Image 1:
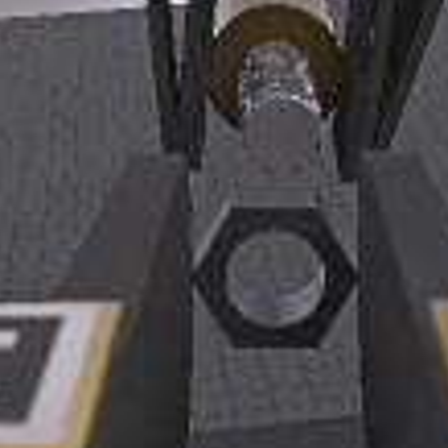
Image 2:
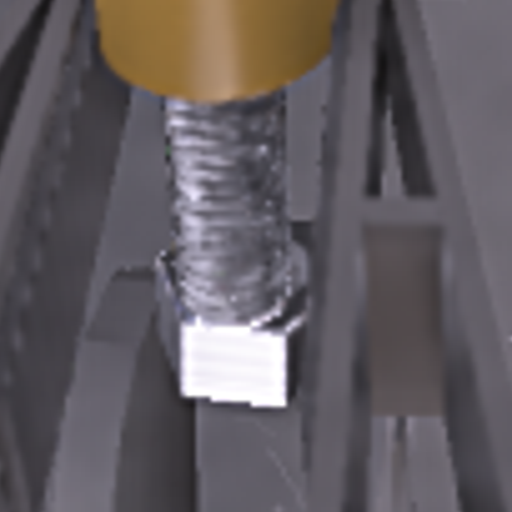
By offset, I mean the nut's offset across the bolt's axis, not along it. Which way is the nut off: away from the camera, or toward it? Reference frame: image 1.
away

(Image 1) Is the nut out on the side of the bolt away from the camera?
Yes

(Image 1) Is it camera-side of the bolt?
No.

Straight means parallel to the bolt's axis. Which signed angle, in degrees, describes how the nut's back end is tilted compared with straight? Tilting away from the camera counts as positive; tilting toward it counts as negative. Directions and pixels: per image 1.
-3.1°

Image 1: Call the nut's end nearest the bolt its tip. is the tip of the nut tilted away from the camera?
yes

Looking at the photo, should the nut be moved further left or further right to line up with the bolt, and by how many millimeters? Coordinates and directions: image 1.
Further right, 1.9 mm

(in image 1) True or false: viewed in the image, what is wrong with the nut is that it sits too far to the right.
False
